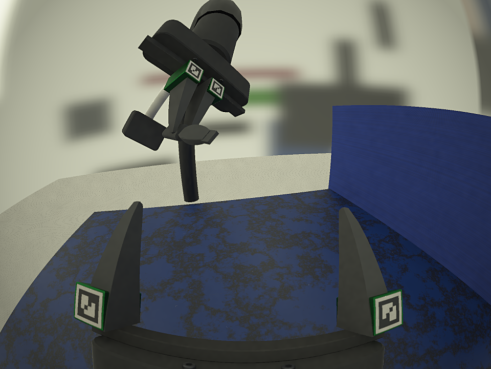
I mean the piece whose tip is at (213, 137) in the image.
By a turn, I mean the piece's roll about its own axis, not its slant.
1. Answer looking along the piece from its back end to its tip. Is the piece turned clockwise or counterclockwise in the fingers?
counterclockwise

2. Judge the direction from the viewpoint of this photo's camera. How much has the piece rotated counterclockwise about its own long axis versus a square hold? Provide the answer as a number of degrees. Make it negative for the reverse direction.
-16.8

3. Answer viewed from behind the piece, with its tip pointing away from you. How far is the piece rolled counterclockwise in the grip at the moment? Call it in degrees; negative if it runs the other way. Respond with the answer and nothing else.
16.8

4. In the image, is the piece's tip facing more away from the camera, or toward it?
toward
